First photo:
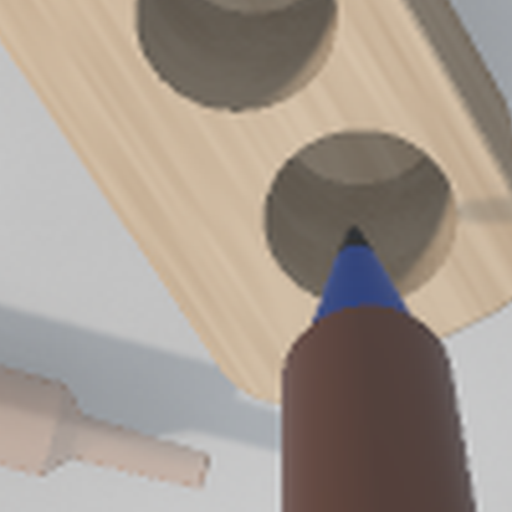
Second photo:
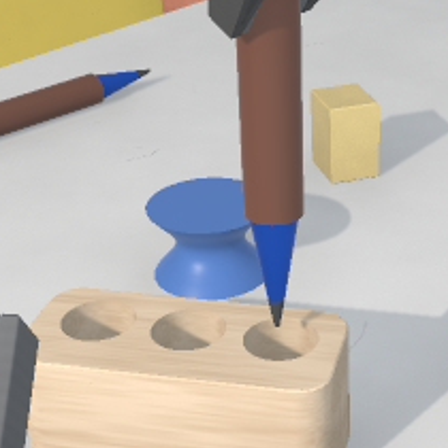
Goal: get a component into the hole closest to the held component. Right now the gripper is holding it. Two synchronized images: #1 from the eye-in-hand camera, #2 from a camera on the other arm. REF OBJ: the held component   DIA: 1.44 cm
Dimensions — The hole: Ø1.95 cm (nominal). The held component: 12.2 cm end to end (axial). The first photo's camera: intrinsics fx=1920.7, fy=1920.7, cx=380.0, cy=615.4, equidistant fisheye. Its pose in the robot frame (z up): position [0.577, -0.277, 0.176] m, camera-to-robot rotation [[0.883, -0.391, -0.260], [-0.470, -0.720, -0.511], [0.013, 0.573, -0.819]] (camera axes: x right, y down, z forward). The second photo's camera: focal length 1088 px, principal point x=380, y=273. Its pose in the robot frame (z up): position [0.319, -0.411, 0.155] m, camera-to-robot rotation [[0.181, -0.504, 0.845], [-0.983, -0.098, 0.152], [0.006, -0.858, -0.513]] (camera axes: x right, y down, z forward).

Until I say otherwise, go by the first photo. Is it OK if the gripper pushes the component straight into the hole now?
Yes. It's lined up and straight, so push it straight in.
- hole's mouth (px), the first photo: x=360, y=220
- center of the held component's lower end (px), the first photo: x=353, y=233
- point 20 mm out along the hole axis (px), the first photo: x=361, y=306
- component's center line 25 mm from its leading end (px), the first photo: x=363, y=345
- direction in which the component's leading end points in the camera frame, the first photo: [-0.05, -0.57, 0.82]
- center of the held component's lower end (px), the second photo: x=277, y=325
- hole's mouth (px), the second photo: x=280, y=338
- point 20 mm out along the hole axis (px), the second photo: x=277, y=271
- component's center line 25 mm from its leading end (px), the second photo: x=274, y=237
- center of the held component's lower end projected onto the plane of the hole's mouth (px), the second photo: x=277, y=339
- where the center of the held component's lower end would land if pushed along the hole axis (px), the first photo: x=353, y=216

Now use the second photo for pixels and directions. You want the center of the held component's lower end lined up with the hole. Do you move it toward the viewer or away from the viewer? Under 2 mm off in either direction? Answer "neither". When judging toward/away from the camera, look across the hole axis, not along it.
neither
